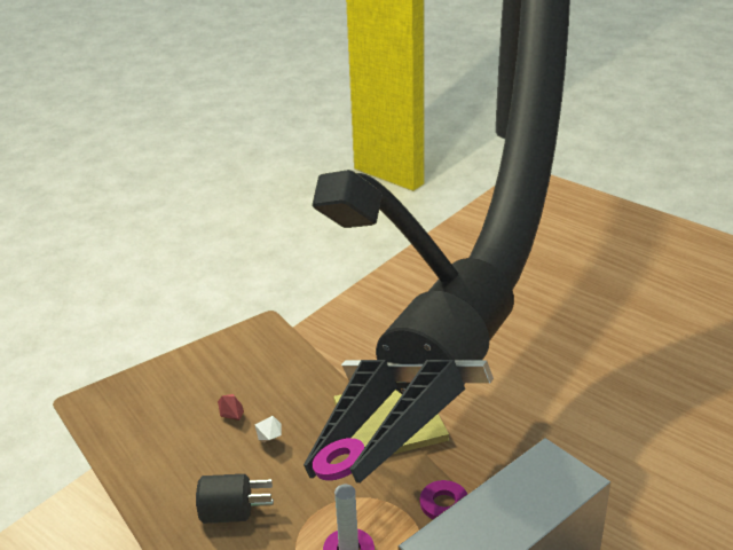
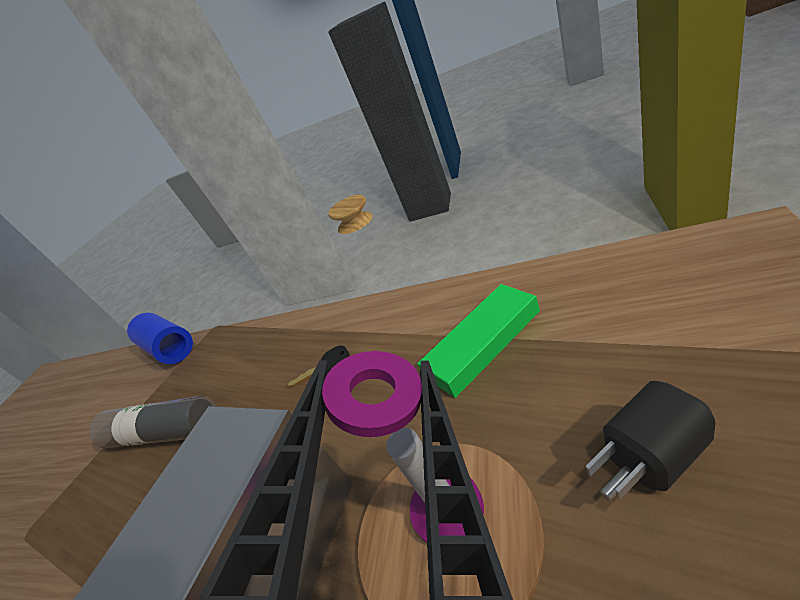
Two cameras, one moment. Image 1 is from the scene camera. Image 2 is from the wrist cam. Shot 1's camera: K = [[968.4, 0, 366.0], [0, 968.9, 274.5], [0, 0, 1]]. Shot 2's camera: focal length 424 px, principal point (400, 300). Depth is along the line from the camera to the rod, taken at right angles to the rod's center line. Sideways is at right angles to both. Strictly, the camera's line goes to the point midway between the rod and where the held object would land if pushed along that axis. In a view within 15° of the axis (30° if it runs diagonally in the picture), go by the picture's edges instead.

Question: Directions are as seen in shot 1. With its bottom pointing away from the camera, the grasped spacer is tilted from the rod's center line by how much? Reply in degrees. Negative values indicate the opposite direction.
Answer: -12
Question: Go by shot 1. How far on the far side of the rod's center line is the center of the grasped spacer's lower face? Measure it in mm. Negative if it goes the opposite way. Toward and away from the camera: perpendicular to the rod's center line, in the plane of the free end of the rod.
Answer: -1
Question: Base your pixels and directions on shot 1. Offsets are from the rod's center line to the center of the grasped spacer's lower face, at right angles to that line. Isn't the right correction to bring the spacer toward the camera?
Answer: No
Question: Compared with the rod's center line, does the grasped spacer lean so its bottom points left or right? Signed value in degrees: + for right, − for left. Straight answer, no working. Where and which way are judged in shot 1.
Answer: 18
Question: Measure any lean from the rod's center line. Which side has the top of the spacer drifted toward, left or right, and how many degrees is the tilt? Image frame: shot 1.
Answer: Left, 18°
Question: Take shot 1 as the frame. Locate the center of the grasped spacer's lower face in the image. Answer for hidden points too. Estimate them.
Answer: (341, 462)
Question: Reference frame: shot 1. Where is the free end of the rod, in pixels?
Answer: (345, 491)
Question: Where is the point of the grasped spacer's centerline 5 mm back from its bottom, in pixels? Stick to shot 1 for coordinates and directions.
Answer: (338, 455)
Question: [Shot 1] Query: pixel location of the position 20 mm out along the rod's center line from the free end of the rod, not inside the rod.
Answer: (343, 468)
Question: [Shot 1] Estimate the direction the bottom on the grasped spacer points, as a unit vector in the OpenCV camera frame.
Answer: [0.36, 0.85, 0.38]
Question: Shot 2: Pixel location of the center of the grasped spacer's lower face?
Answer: (372, 395)
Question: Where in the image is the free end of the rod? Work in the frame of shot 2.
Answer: (401, 442)
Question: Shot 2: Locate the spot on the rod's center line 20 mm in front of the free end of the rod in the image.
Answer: (380, 412)
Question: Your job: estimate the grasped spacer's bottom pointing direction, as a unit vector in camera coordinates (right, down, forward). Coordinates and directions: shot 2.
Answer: [0.00, 0.80, 0.61]
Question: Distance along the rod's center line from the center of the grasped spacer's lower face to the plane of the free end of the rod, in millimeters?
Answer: 27 mm
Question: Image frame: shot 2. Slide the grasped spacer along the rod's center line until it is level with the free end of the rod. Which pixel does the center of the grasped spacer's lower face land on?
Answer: (401, 438)
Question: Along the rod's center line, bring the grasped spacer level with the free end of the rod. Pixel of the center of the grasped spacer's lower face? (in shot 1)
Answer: (343, 493)
